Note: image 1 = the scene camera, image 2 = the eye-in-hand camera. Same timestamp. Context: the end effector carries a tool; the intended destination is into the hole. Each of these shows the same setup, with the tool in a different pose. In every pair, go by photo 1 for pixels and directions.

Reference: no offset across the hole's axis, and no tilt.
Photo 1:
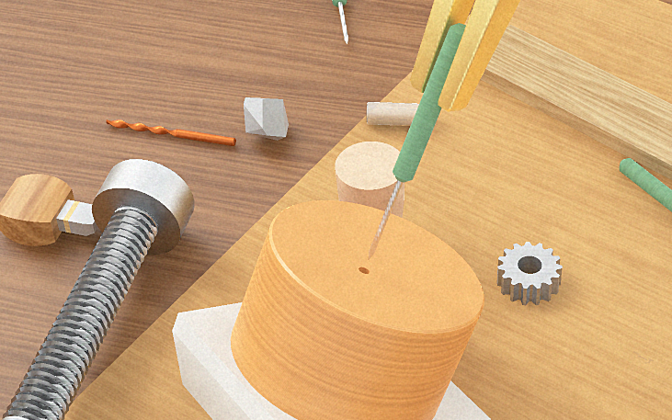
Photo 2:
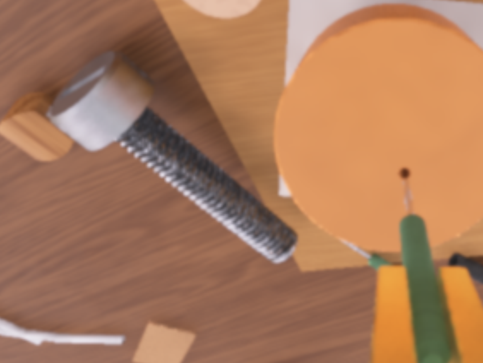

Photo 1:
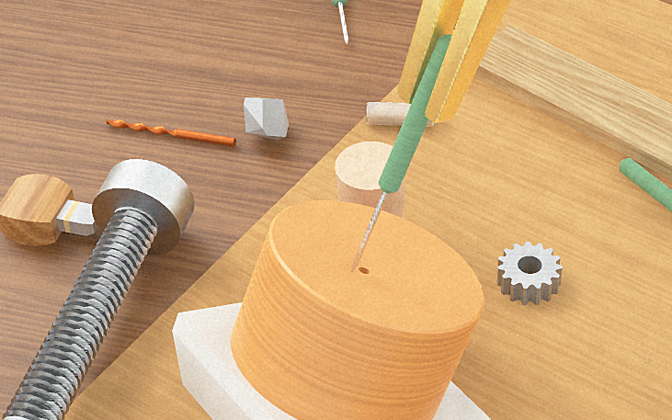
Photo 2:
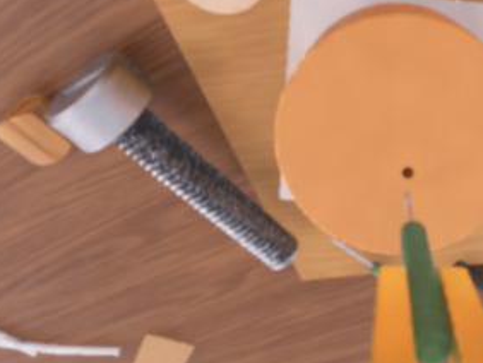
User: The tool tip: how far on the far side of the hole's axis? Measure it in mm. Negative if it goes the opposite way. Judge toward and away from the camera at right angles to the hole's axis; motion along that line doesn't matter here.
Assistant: -5
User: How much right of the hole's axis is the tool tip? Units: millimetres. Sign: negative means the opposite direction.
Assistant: -4
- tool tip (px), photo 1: (351, 271)

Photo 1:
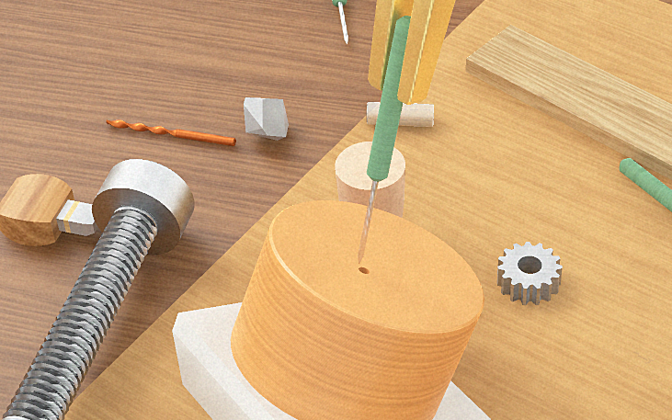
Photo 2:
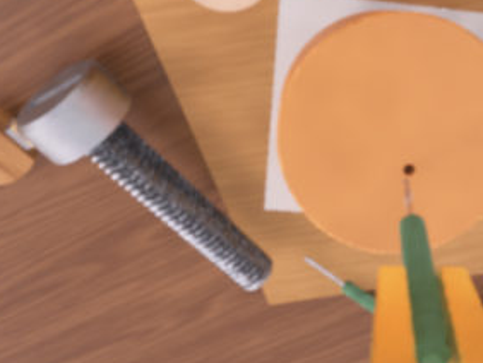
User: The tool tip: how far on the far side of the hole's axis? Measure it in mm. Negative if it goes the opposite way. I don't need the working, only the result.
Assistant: -1
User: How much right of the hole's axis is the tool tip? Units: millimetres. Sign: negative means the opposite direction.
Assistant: -3
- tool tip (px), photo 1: (358, 263)

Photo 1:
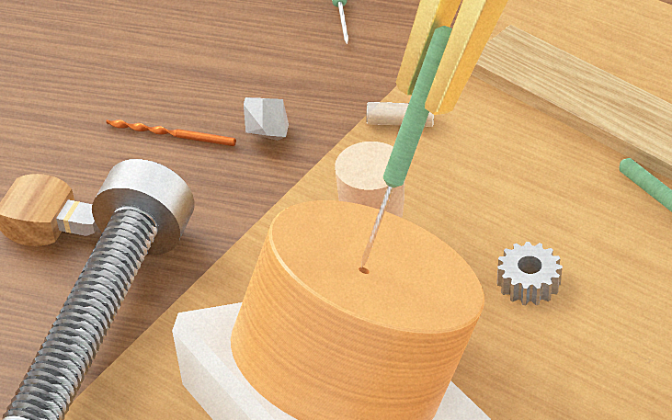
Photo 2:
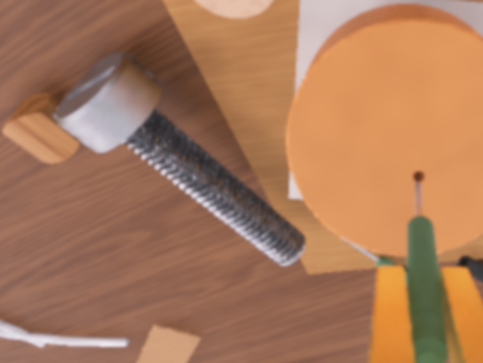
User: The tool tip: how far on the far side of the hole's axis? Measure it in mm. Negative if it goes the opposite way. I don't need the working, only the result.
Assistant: -1
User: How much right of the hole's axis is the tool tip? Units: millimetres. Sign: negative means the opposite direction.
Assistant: -1
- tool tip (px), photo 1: (361, 267)
